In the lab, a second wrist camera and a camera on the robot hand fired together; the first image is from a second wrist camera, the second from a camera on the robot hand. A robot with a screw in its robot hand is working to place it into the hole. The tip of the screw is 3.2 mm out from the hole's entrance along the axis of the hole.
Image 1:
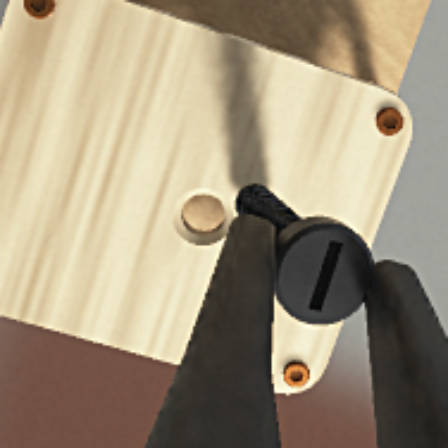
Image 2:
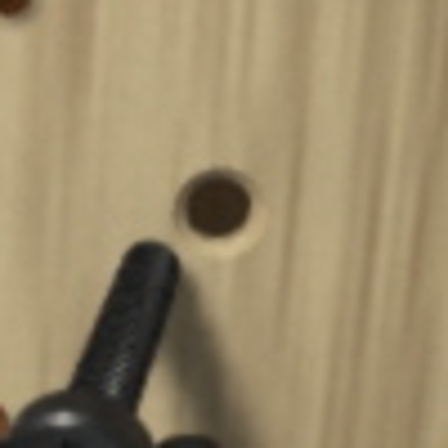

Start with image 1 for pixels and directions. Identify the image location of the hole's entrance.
[203, 217]
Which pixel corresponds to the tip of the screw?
[254, 203]
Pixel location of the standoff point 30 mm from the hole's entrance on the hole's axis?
[194, 268]
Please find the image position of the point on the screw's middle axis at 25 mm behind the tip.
[281, 230]
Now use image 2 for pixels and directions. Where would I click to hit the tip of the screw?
[151, 266]
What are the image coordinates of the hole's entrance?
[220, 213]
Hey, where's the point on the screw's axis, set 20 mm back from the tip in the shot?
[127, 332]
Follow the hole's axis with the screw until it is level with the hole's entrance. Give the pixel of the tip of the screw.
[150, 260]
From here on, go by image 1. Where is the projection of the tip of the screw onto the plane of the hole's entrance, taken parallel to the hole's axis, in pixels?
[254, 198]
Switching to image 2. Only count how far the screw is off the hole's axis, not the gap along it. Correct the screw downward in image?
No
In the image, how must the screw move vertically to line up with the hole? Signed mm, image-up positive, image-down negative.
+6.2 mm
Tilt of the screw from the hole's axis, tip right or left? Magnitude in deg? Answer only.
9.1° right
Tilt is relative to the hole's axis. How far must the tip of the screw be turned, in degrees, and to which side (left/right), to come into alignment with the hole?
9.1 degrees, left
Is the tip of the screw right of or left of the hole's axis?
Left
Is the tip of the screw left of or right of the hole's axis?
Left
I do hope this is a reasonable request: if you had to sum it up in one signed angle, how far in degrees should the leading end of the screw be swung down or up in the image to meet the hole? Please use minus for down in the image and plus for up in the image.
-7.2°
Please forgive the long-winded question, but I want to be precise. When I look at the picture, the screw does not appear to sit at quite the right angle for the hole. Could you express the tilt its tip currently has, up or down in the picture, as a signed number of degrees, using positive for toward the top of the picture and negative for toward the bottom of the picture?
+7.2°
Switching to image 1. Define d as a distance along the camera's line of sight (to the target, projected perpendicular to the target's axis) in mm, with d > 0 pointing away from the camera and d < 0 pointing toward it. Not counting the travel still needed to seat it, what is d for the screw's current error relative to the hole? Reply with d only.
-4.7
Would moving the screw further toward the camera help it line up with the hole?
No
